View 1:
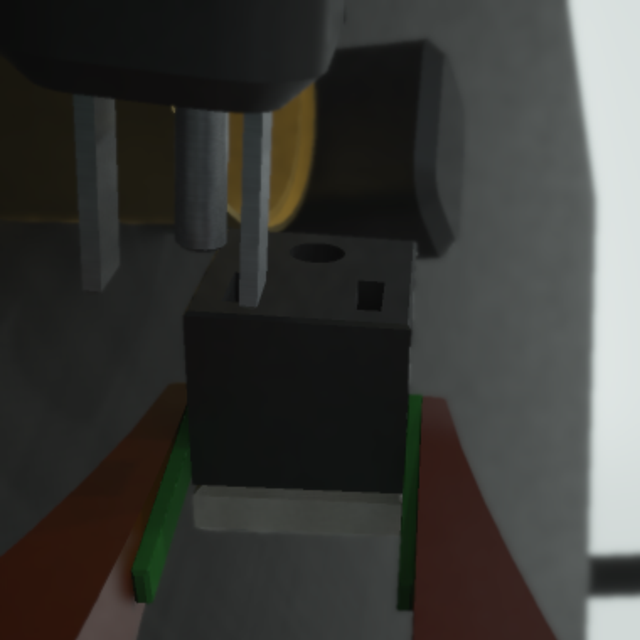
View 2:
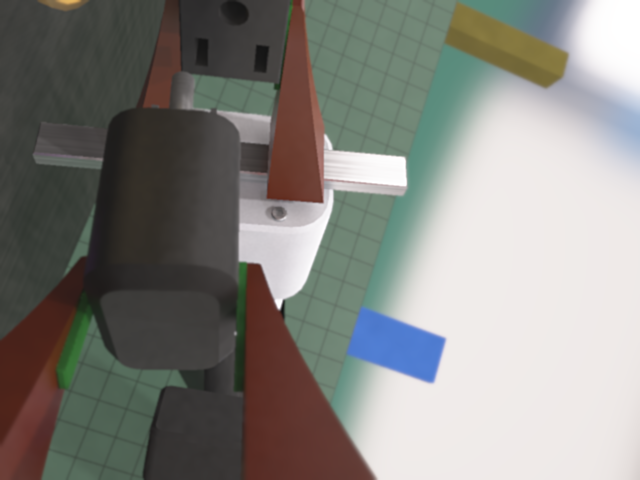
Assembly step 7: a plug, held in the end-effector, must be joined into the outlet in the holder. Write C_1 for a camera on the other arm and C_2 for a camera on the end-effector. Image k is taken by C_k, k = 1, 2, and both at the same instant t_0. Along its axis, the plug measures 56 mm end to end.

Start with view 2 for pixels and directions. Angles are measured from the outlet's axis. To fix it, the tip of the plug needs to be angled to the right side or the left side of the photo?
It needs to be angled to the right side.

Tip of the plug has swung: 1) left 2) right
1

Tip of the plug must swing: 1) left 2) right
2

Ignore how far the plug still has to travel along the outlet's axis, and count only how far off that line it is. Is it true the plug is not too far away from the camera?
No

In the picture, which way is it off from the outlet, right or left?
left

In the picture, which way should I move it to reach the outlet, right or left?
right

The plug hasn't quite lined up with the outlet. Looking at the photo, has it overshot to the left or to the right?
It has overshot to the left.
